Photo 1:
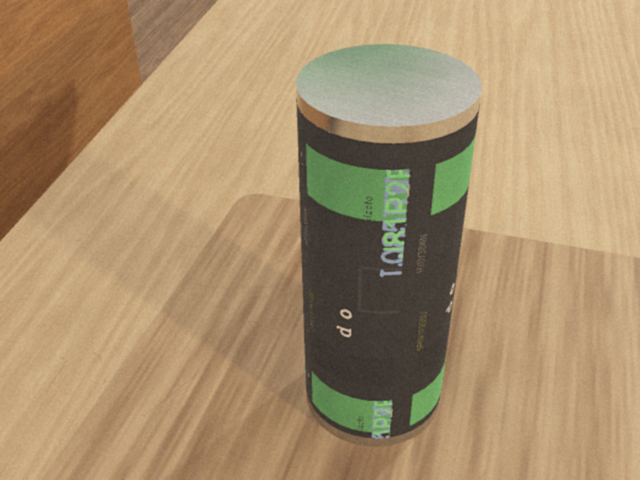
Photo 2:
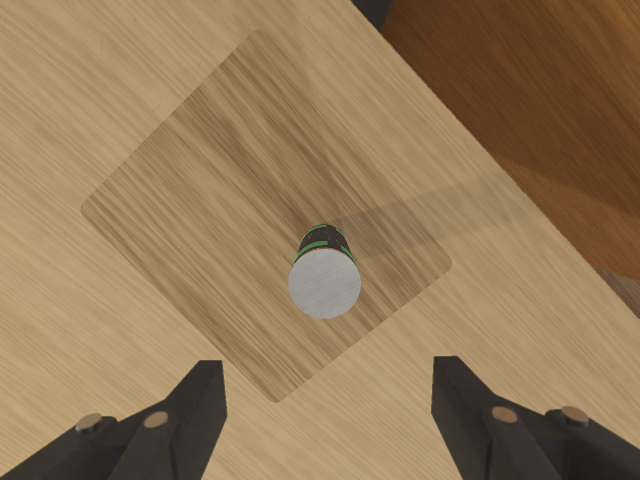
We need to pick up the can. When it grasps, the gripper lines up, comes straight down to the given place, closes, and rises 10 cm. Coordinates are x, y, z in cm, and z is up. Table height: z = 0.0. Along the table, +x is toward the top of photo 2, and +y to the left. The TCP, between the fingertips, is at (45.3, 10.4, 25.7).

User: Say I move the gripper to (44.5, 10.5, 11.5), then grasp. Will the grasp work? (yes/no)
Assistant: yes

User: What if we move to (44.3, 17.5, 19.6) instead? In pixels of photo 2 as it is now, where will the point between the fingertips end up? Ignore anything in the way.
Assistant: (191, 325)

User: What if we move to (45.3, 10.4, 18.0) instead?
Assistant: (325, 297)

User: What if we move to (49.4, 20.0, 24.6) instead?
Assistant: (41, 252)

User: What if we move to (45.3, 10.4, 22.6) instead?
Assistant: (326, 338)

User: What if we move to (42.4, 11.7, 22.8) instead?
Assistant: (296, 400)
